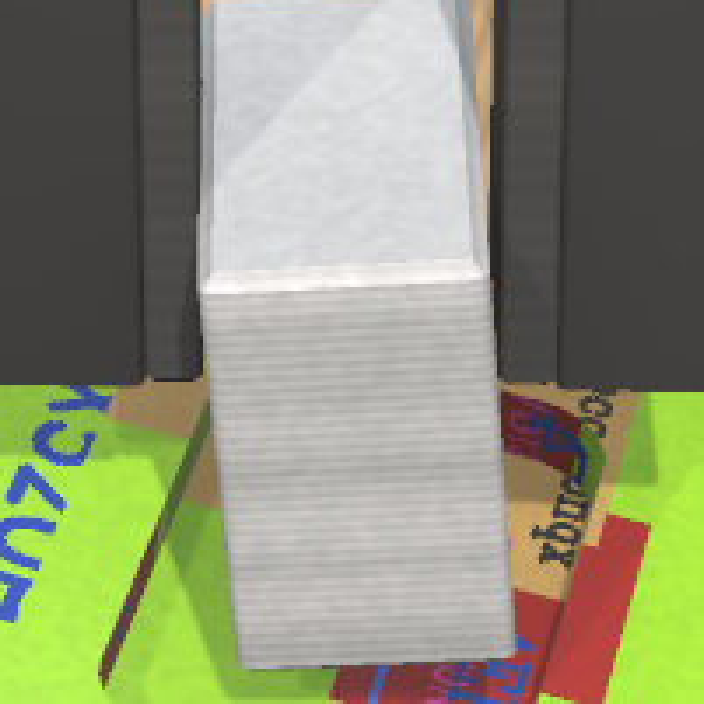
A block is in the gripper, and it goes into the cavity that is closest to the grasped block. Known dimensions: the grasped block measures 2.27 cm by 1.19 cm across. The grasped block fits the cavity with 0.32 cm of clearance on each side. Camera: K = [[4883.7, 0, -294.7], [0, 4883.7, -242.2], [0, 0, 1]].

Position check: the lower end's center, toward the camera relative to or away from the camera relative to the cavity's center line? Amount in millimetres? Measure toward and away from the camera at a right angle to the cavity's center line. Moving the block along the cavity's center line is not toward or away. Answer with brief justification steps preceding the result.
Lower end at (372, 513), cavity at (360, 559)
Gap along the axis ≈ 1.7 mm
Pushed straight in, it lands at (367, 542)
Its miss has a component of 18.5 px away from the camera
Scale that way ≈ 14.34 px/mm
Offset = 18.5 / 14.34 = 1.3 mm
Answer: 1.3 mm away

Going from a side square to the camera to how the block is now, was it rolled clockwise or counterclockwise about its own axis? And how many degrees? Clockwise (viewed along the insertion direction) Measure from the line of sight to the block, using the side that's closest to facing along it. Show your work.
Across its lower end, its midline runs from (253, 518) to (492, 507)
Square to the camera, that would run from (253, 521) to (492, 505)
So it's rolled about 2° clockwise
Answer: 2° clockwise

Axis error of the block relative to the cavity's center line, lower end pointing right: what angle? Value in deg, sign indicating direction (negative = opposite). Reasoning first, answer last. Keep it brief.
Lower end at (372, 513)
20 mm back along its center line: (339, 138)
If it were straight, that would be at (436, 152)
The difference has a component of 97.8 px left
At about 23.66 px/mm, that's 97.8 / 23.66 = 4.1 mm
Its top leans asin(4.1 / 20) = 12° that way, so its lower end points right
Answer: 12

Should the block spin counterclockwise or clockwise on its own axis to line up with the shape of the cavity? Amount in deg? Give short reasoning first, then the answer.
Across its lower end, its midline runs from (253, 518) to (492, 507)
Matched to the cavity, that would run from (256, 502) to (490, 524)
So it's rolled about 13° counterclockwise
Answer: 13° clockwise

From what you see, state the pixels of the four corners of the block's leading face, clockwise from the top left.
(253, 378), (482, 366), (502, 661), (252, 672)

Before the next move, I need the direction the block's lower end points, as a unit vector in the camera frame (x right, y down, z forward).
[0.13, 0.88, 0.46]
